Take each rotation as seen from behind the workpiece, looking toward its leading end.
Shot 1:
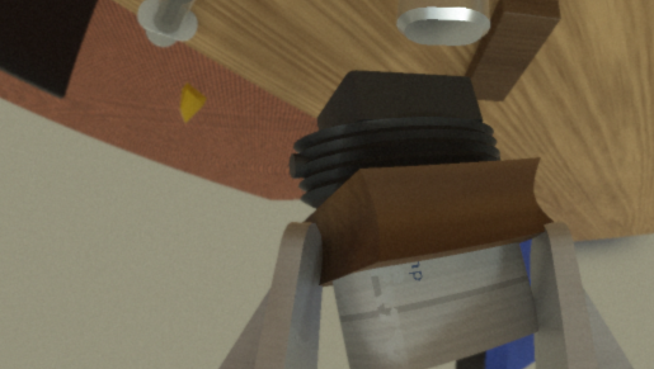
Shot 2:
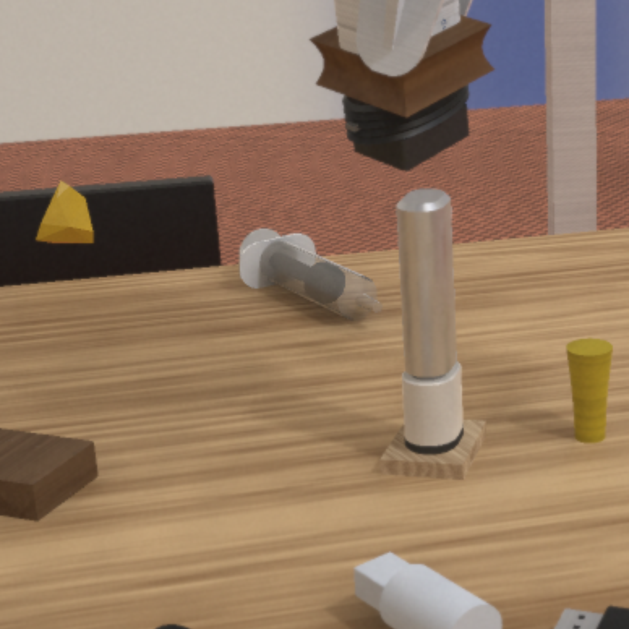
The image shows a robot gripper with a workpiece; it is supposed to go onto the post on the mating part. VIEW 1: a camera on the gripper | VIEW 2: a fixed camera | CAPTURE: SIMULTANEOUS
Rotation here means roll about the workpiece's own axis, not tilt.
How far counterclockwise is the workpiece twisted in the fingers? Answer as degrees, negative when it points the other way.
-29
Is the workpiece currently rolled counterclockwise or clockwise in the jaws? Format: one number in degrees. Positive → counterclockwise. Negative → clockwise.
-29
